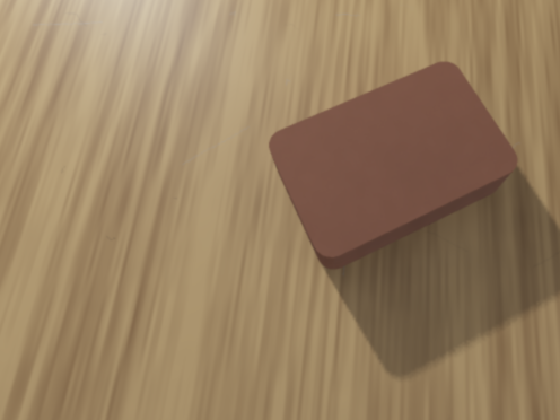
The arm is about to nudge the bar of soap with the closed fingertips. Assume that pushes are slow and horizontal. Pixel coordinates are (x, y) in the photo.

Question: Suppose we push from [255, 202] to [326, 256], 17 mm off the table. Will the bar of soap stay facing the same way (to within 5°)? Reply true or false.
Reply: false

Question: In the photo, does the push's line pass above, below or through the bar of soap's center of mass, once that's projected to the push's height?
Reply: Below it
